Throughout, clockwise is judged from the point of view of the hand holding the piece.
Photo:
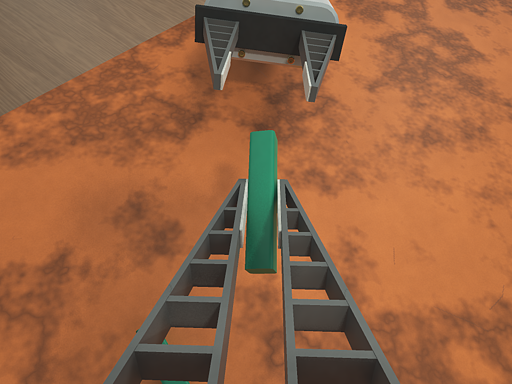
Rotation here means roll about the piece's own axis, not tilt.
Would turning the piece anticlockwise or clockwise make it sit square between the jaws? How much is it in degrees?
clockwise, 11 degrees
